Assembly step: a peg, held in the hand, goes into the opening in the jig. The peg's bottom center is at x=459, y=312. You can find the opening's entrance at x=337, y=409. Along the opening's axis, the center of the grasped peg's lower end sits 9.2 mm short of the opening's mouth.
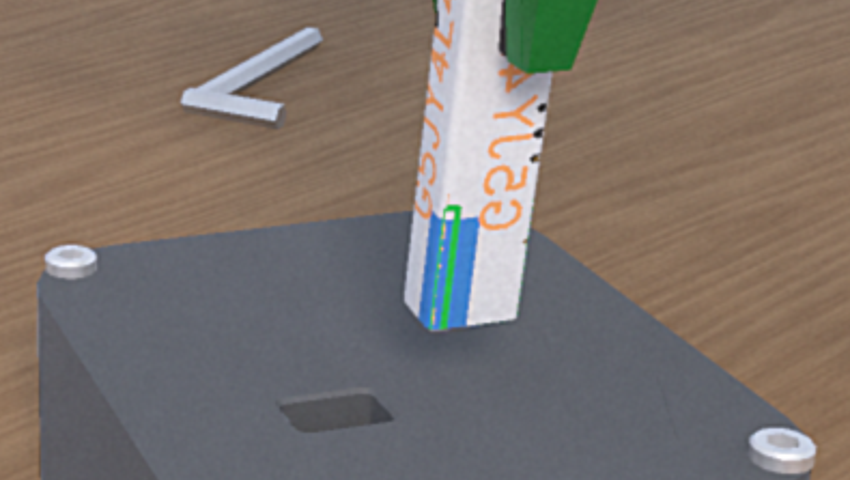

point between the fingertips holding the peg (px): x=500, y=40
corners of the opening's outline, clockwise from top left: x=276, y=401, x=370, y=388, x=398, y=418, x=302, y=432
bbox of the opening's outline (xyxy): [276, 388, 398, 432]
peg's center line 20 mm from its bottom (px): x=482, y=132
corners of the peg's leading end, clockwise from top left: x=408, y=304, x=486, y=294, x=510, y=321, x=431, y=332
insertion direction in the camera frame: [0.01, 0.94, 0.34]
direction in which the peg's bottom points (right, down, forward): [-0.02, 0.89, 0.45]
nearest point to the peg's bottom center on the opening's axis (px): x=340, y=325
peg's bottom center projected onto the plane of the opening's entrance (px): x=454, y=396
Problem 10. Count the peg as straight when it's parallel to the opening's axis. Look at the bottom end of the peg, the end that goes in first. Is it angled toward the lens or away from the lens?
away
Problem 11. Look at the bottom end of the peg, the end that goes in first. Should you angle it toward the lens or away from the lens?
toward
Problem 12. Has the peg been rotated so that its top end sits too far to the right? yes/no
yes
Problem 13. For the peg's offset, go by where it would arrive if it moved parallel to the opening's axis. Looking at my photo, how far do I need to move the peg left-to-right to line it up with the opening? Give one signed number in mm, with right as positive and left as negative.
-11.5 mm
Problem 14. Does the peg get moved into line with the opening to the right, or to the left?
left
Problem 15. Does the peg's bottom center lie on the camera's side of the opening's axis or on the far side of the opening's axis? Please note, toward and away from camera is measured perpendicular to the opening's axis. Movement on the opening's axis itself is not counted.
far side
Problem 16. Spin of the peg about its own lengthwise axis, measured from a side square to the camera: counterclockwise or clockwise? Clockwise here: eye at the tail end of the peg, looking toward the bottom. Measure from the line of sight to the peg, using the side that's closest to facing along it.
counterclockwise
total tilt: 7 degrees
